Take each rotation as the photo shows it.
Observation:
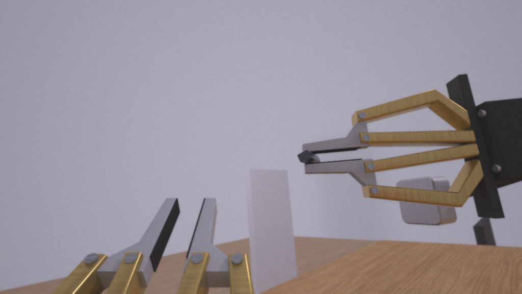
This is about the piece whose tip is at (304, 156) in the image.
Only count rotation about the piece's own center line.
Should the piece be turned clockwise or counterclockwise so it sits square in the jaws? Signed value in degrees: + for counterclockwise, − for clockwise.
-20
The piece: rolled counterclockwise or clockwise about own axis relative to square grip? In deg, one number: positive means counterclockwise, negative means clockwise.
20
